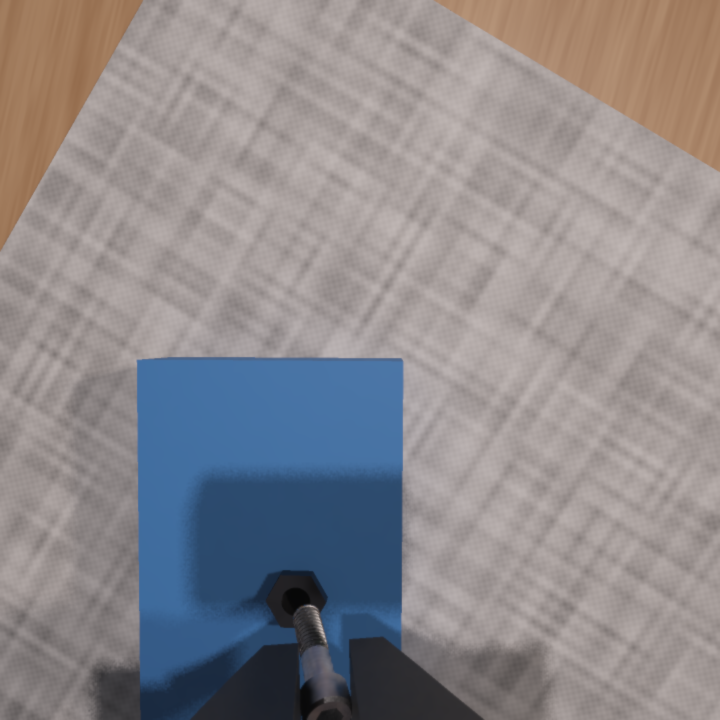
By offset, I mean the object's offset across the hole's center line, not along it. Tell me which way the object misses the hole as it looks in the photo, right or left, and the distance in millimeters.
Right, 3.2 millimeters
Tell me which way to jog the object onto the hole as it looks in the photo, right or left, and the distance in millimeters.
Left, 3.2 millimeters
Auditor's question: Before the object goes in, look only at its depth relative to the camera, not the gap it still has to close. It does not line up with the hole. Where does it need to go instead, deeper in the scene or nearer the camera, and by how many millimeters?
Deeper in the scene, 1.7 mm
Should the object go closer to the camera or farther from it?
Farther
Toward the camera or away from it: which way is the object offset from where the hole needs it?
Toward
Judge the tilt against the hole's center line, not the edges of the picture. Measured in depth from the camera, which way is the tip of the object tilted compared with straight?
Toward the camera
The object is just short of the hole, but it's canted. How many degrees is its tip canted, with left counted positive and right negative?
+22°
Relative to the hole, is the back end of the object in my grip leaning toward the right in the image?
Yes
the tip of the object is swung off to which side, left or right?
left
